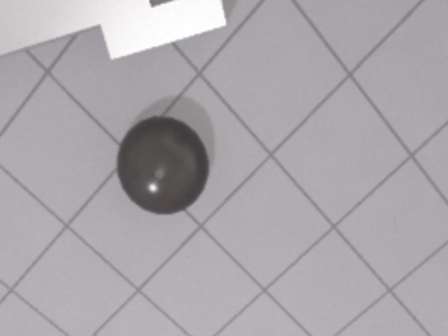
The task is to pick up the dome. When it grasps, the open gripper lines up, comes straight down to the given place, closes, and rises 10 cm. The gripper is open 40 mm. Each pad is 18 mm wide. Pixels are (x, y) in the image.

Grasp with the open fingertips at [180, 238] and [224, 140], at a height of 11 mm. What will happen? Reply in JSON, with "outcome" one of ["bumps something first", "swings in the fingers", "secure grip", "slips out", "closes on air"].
{"outcome": "slips out"}
